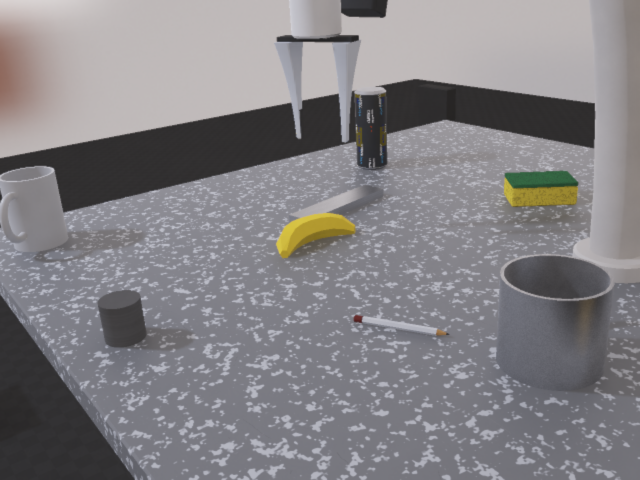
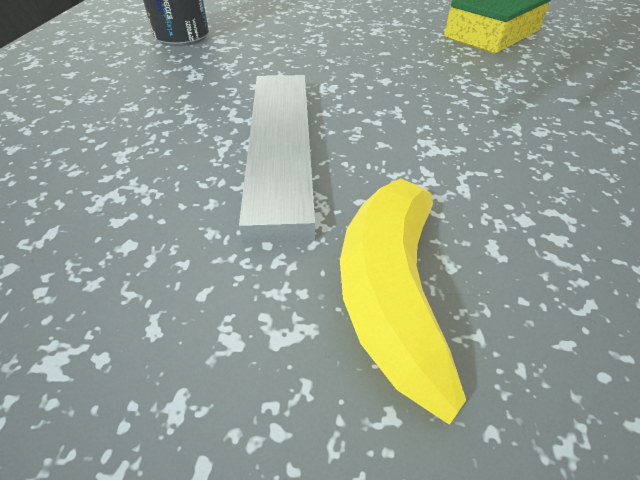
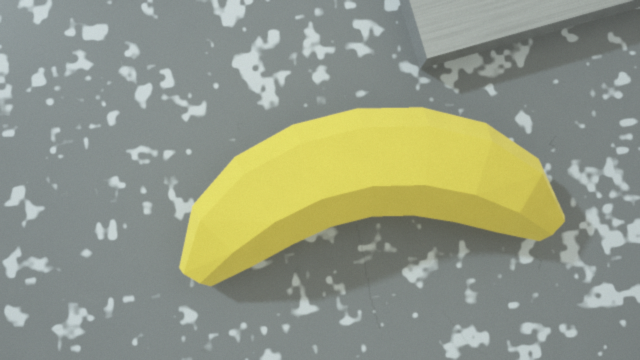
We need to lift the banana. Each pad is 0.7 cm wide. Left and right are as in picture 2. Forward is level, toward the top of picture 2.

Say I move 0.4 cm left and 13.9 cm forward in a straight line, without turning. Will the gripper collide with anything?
No.
